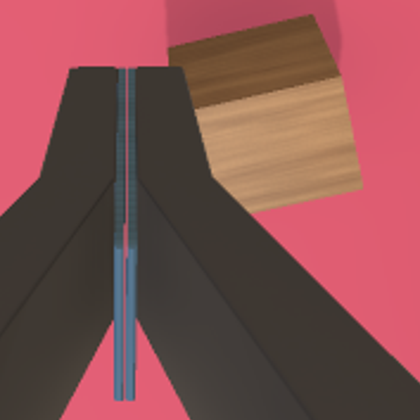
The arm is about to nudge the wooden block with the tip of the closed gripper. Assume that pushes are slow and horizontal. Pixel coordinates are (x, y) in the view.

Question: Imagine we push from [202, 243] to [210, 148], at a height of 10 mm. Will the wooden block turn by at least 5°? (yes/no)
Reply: yes
